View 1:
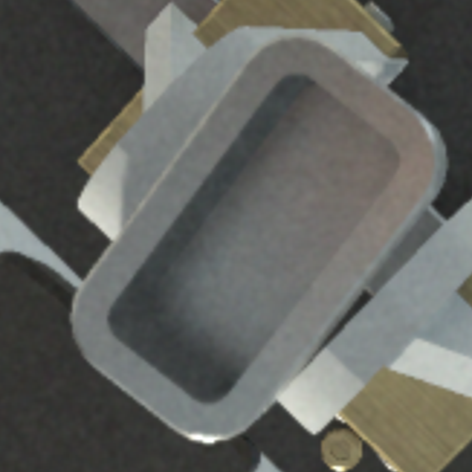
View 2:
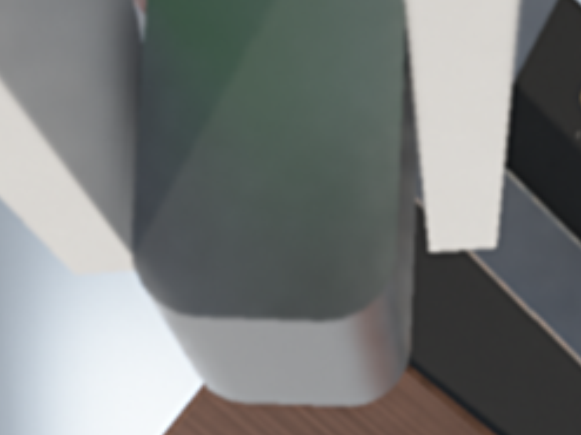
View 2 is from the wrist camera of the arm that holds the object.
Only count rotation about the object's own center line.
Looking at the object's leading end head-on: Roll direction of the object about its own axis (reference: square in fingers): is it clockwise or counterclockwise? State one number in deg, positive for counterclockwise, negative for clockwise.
6.0
